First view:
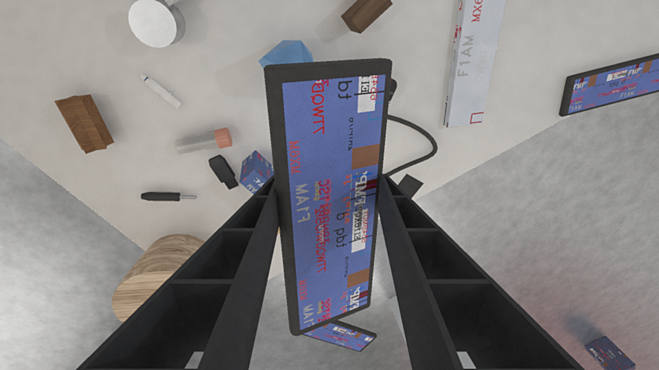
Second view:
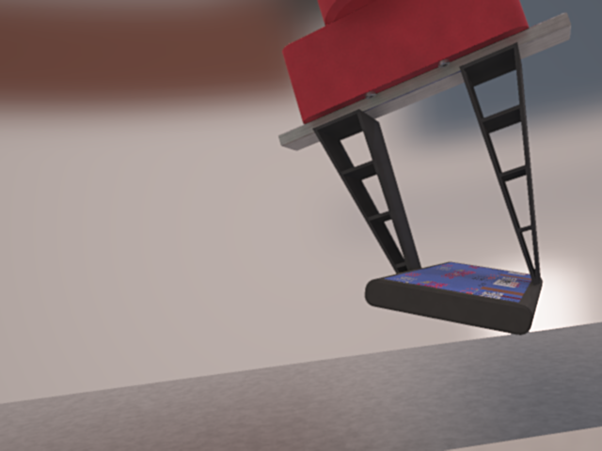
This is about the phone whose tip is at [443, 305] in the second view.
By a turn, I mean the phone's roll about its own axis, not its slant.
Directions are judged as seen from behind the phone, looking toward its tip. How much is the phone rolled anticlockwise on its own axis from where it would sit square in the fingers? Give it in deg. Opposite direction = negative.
+25
